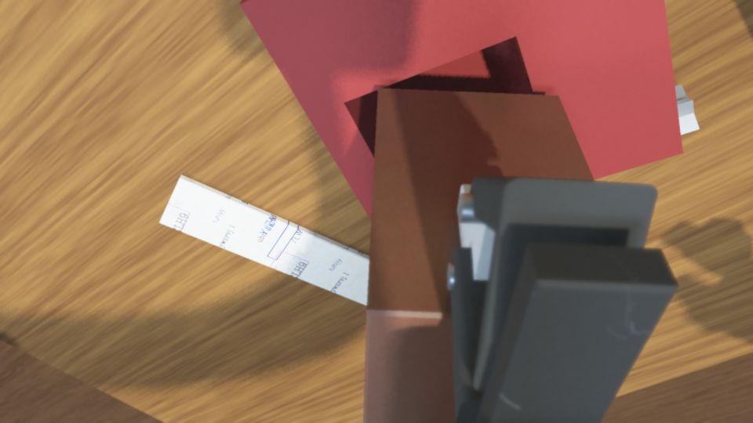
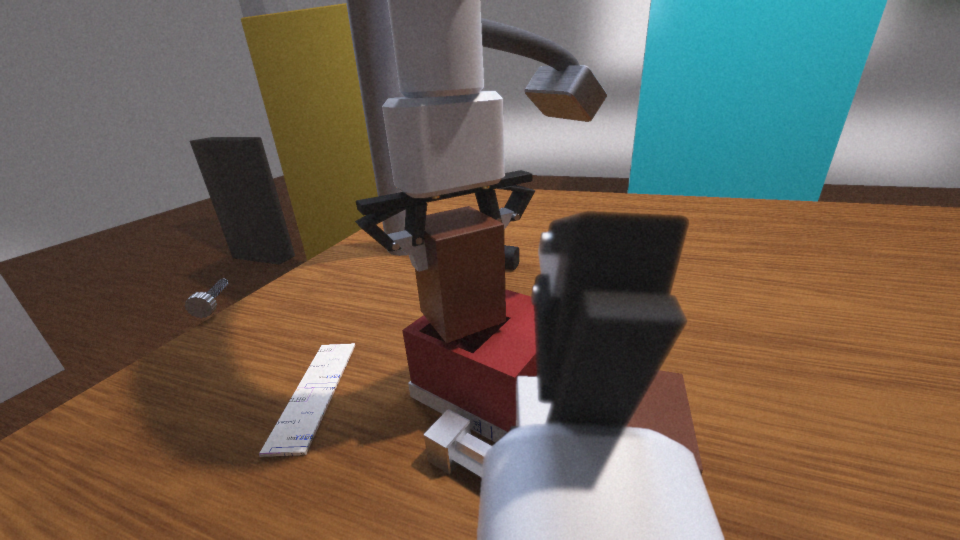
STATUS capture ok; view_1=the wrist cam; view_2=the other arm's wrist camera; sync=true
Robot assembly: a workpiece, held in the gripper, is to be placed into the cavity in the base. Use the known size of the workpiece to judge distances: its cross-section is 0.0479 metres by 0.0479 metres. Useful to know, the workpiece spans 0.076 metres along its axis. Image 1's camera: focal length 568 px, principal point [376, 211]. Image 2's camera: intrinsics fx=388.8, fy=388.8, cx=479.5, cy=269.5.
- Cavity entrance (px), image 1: [456, 141]
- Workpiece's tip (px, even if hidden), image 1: [456, 163]
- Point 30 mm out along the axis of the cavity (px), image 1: [464, 206]
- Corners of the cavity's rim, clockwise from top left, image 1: [343, 102], [516, 36], [559, 176], [409, 222]
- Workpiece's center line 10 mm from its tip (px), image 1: [459, 184]
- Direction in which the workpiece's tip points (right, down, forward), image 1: [0.03, -0.66, 0.75]
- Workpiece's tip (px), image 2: [462, 316]
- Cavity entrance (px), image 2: [465, 324]
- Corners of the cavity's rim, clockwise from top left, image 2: [418, 331], [459, 300], [511, 317], [473, 353]
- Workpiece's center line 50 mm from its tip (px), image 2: [457, 256]
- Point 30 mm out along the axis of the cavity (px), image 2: [462, 290]
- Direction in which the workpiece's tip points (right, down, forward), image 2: [0.05, 0.89, 0.45]
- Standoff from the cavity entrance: 7.9 mm
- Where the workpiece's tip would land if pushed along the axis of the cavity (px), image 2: [462, 325]
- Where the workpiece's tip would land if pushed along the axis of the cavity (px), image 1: [455, 147]
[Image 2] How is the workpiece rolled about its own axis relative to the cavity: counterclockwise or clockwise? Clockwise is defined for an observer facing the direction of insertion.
Clockwise
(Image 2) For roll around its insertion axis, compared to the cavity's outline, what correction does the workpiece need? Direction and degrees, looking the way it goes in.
Counterclockwise 26.0°
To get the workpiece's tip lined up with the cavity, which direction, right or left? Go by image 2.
Right
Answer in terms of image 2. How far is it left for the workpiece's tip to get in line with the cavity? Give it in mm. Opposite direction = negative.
-2.2
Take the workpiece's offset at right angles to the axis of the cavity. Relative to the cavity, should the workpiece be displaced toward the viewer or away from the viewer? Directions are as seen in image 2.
Away from the viewer
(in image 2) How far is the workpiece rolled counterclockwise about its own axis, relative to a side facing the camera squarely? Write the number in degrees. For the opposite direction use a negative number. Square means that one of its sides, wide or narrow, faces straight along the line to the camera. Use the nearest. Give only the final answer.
24.2
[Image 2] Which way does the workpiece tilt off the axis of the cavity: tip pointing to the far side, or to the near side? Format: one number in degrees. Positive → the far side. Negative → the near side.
0.2
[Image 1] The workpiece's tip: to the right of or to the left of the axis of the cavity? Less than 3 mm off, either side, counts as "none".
none
